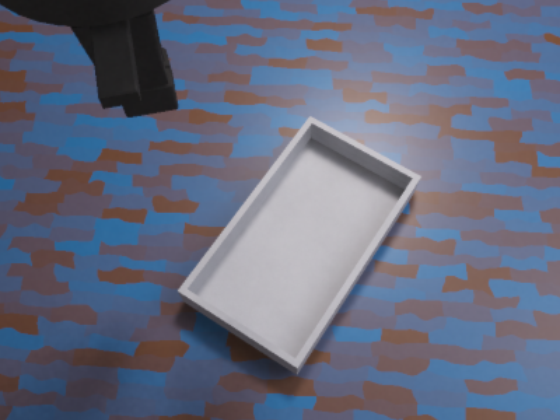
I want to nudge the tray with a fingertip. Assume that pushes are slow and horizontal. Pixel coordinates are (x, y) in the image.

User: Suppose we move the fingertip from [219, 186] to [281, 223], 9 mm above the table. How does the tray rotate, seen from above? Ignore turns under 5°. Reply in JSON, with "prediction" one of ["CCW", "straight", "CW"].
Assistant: {"prediction": "straight"}
